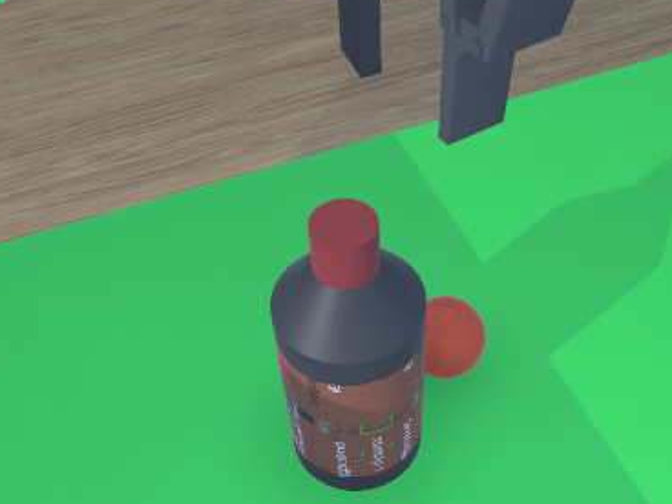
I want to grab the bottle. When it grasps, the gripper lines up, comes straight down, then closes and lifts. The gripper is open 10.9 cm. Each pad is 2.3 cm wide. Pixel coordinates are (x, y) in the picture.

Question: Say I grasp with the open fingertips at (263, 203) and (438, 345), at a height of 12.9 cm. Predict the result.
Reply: It's held firmly, and lifts cleanly.
